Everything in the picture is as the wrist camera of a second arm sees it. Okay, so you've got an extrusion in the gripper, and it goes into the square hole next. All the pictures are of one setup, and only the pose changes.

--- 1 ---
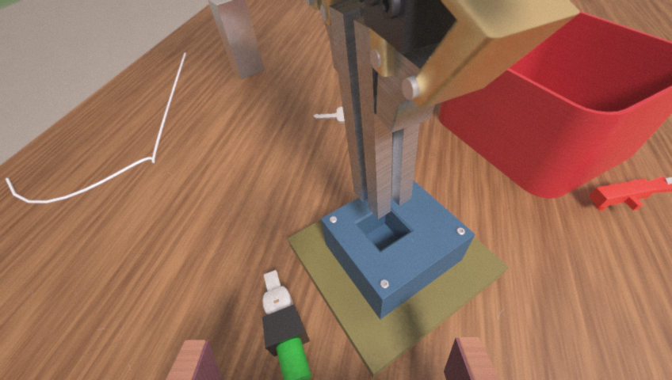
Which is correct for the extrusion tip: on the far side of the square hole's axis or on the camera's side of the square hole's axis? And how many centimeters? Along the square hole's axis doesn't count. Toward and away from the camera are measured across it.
0.0 cm
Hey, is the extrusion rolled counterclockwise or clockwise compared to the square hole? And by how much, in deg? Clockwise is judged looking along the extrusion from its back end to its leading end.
Clockwise, 1°
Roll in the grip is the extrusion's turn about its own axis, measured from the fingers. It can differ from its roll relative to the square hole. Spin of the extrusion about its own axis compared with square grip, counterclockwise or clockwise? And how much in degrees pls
Counterclockwise, 9°

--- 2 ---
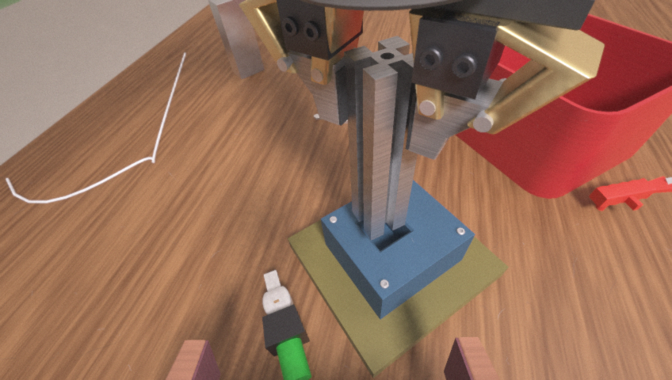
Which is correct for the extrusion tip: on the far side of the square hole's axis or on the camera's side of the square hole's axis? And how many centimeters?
Camera's side, 0.4 cm
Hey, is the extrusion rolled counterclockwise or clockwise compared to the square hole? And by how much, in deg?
Clockwise, 8°
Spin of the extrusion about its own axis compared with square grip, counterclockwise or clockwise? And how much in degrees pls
Clockwise, 31°

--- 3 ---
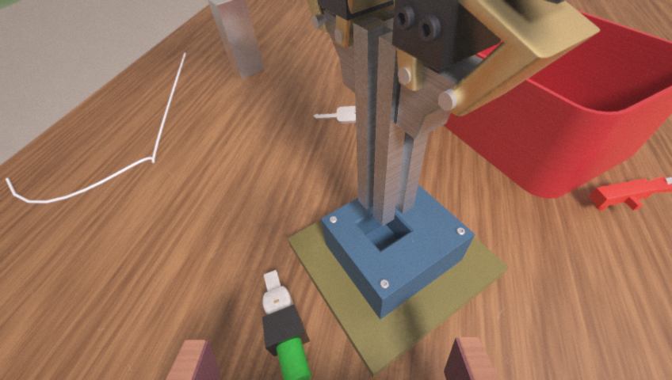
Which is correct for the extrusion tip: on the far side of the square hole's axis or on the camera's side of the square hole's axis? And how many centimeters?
0.0 cm
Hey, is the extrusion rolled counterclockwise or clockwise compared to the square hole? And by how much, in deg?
0°
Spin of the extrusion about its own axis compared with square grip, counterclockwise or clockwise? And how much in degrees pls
0°

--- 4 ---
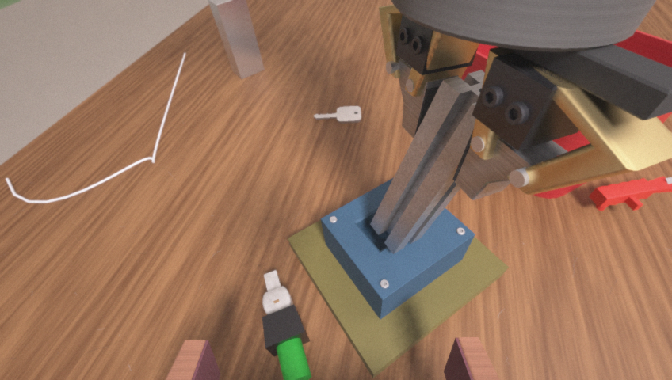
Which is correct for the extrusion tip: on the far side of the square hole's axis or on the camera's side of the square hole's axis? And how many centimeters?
Camera's side, 0.5 cm
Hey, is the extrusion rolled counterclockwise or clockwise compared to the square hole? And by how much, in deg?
0°
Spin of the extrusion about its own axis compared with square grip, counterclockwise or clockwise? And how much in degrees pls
Counterclockwise, 12°

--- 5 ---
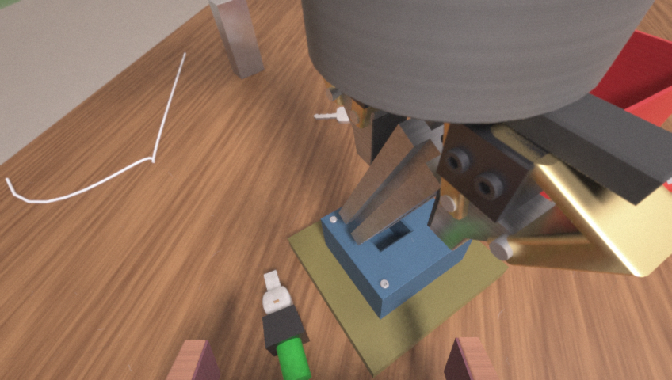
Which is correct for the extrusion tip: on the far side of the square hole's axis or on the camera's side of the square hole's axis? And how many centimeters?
Camera's side, 0.4 cm
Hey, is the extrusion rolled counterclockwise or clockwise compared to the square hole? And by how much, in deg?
Clockwise, 1°
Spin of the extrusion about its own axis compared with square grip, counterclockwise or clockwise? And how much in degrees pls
0°

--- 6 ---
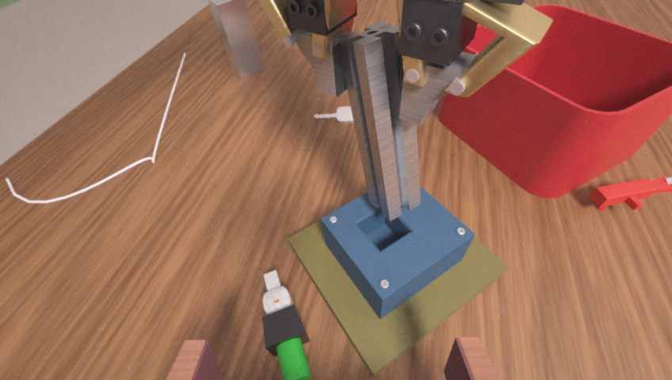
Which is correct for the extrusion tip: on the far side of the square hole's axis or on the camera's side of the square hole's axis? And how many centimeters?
Far side, 0.9 cm
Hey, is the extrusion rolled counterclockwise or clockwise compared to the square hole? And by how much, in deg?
Clockwise, 4°
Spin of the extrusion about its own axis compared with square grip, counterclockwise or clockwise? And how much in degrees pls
Clockwise, 26°

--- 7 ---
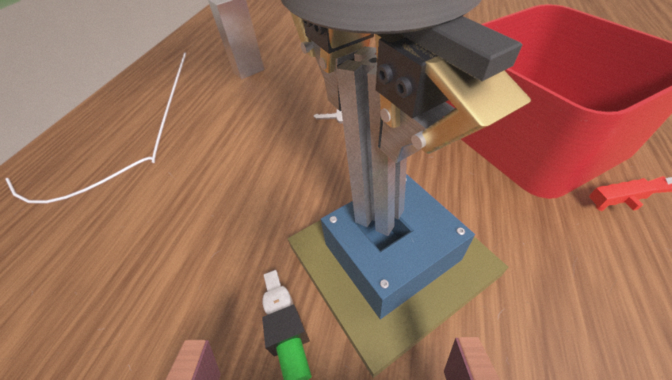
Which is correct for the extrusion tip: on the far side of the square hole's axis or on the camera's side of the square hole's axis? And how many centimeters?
Far side, 0.3 cm
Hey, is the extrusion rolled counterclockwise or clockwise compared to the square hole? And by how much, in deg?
Counterclockwise, 25°
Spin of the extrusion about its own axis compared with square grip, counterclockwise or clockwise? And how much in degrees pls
Counterclockwise, 25°

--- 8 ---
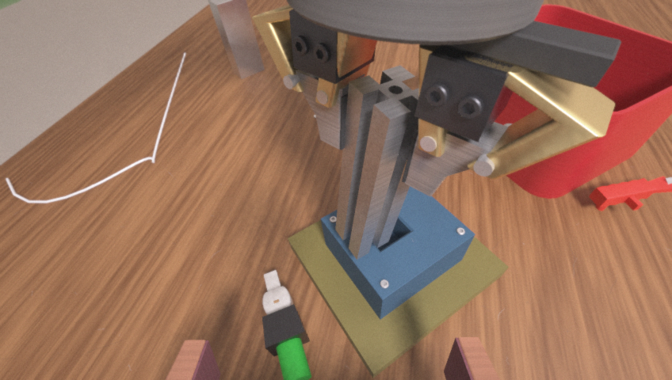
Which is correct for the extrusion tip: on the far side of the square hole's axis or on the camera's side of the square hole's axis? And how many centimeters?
Camera's side, 1.2 cm
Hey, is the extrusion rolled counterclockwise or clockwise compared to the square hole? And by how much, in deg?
Clockwise, 1°
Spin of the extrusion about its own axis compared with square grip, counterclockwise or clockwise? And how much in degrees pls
Clockwise, 19°
